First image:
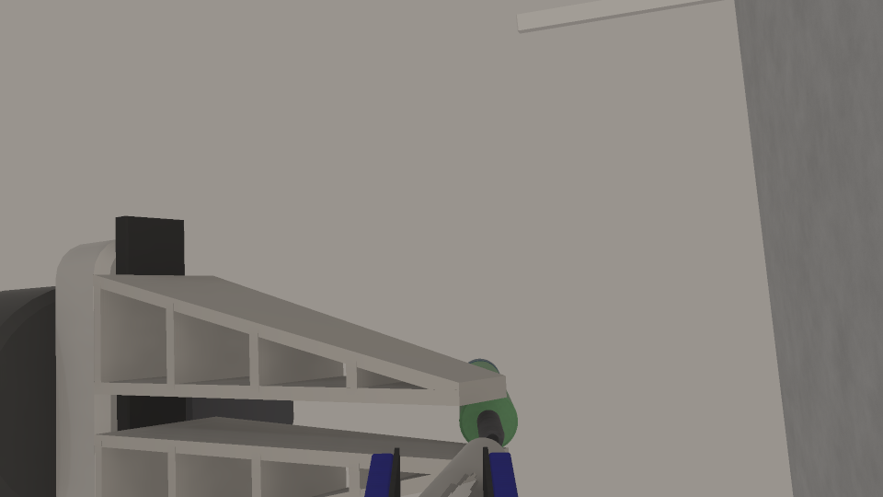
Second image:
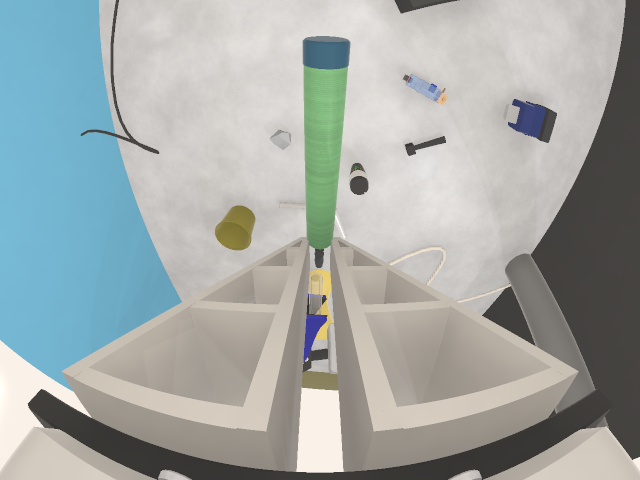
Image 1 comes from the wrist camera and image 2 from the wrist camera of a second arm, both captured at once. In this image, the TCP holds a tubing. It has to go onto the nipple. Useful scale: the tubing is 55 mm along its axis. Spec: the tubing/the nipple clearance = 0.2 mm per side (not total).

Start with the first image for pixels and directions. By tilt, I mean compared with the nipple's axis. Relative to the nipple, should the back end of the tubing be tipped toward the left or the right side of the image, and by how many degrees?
Toward the right side, 9 degrees
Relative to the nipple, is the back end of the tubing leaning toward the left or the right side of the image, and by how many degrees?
Toward the left side, 9 degrees
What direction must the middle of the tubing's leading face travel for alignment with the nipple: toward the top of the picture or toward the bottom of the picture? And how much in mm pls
1.8 mm up
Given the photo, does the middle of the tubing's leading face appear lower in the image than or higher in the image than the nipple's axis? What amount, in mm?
1.8 mm lower
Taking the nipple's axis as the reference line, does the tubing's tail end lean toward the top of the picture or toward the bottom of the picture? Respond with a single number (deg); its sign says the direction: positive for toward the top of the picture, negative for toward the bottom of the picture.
0
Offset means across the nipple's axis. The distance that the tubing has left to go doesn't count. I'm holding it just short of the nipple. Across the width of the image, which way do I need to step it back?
To the right.
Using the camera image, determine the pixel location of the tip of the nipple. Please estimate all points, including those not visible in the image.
[492, 440]
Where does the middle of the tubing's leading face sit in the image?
[483, 462]
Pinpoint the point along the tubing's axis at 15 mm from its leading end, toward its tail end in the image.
[470, 480]
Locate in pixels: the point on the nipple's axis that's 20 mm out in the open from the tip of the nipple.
[497, 461]
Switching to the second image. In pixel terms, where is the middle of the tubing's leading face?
[315, 277]
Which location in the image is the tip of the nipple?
[318, 265]
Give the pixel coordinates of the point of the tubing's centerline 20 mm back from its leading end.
[315, 296]
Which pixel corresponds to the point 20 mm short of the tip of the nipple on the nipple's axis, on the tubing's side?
[318, 281]
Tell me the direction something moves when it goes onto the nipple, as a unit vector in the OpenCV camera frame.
[0.02, -0.61, -0.79]
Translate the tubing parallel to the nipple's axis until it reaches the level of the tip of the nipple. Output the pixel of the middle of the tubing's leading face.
[315, 268]
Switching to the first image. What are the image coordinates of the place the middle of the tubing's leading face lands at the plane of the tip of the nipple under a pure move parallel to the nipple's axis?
[482, 450]
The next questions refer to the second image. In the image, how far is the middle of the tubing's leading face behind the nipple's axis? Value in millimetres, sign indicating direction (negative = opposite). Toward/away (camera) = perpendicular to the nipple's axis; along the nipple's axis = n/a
-2.1
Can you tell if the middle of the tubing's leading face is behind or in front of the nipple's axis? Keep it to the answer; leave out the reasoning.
in front
